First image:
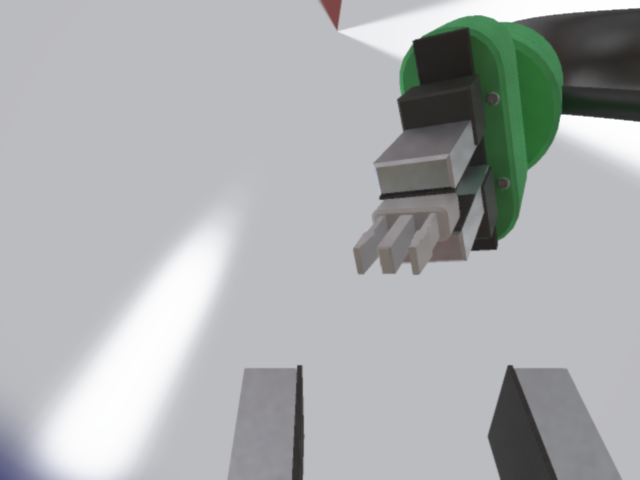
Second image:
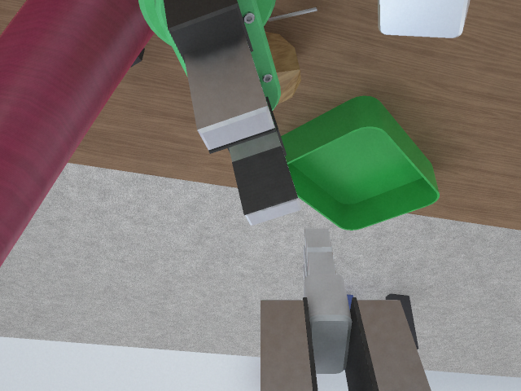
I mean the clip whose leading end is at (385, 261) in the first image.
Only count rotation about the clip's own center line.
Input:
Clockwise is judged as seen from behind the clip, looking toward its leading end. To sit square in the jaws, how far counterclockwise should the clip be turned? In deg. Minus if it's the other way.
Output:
-2
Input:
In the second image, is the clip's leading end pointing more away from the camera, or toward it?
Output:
away
